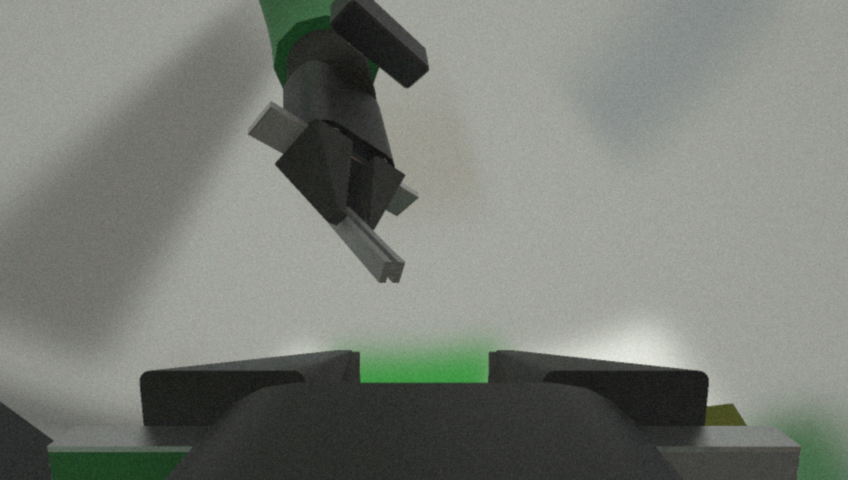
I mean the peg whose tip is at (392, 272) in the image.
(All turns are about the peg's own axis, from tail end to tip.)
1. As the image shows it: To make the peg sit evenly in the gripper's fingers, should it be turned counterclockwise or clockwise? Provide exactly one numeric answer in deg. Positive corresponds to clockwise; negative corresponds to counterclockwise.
19.4
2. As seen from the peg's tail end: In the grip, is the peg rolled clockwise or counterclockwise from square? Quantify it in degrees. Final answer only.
Clockwise, 19.4 degrees
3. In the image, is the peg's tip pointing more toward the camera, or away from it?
Toward
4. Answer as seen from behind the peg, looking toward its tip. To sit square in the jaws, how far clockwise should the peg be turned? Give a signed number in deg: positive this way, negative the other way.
-19.4
